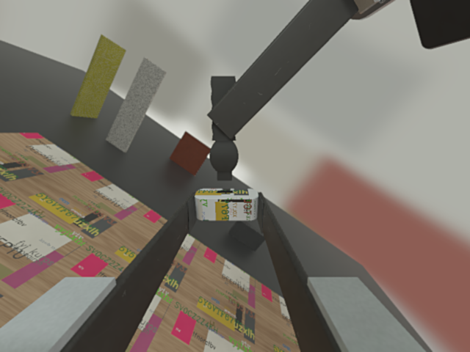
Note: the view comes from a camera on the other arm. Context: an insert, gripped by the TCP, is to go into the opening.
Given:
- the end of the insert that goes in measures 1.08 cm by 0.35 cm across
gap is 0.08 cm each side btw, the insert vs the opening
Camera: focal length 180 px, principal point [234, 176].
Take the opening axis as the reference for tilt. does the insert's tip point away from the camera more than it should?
no
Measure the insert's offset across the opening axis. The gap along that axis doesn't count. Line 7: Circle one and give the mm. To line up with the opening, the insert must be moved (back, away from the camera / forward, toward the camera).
Back, away from the camera, 5.0 mm
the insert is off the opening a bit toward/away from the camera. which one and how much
toward, 5.0 mm
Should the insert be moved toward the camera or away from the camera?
away from the camera
